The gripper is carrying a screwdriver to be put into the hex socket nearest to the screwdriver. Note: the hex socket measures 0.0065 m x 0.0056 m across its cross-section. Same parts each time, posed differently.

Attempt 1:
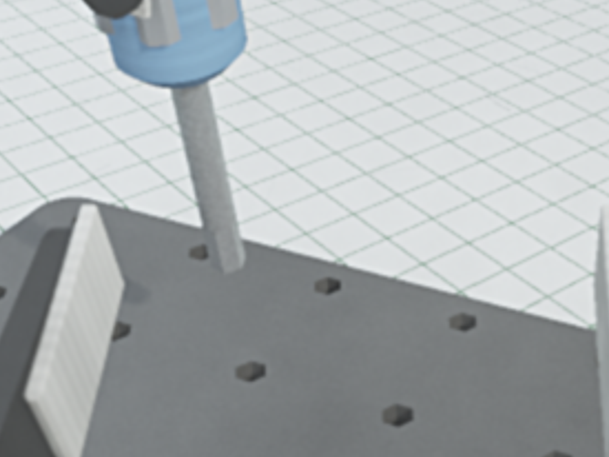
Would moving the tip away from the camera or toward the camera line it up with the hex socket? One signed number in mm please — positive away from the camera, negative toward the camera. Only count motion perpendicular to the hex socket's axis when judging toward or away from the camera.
0.6
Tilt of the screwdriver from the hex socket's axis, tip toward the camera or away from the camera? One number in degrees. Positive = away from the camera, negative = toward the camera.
5.6
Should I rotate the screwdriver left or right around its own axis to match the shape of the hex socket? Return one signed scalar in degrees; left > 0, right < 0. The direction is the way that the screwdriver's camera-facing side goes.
-12.7

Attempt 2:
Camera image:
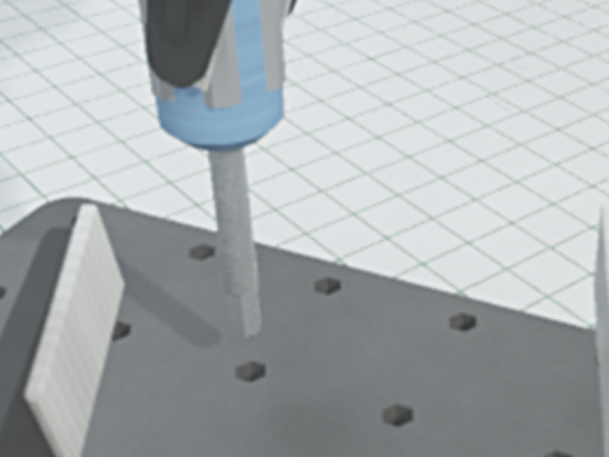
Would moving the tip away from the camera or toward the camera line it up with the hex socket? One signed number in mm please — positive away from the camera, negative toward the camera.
0.0
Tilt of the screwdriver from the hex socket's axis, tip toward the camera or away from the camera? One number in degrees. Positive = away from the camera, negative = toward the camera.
0.0
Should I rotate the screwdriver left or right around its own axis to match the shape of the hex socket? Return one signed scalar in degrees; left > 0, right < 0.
0.0

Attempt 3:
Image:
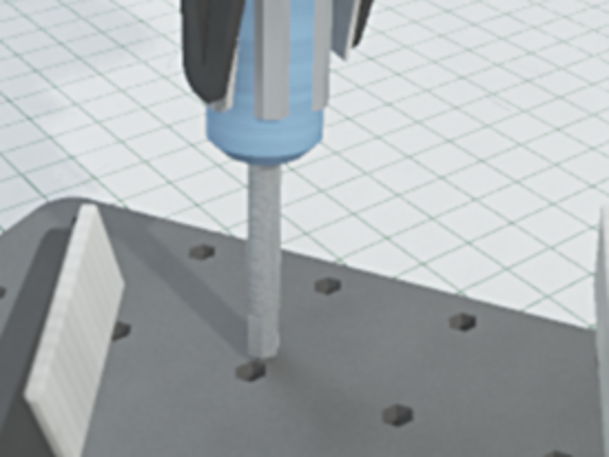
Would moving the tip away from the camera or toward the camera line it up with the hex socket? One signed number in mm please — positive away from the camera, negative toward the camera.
-4.0
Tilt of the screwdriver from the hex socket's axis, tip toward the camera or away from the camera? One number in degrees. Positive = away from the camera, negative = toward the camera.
-7.0
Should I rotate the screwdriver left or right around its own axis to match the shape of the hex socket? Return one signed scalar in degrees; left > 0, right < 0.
-0.3

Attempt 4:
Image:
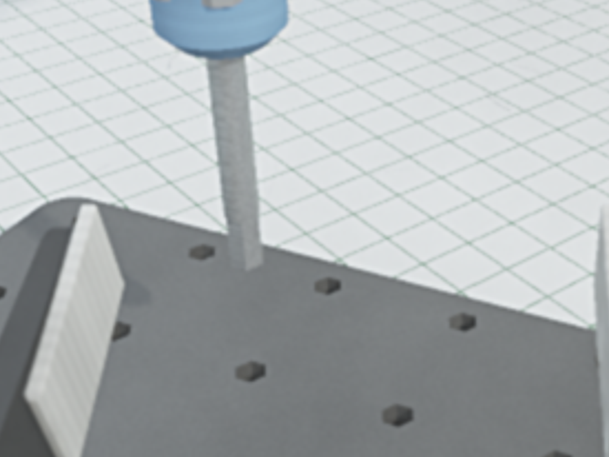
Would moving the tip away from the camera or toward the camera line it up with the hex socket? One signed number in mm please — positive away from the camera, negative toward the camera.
6.0
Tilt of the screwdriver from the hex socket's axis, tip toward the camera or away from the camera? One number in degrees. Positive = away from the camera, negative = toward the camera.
0.0
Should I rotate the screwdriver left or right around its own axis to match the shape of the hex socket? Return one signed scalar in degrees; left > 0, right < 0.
0.0
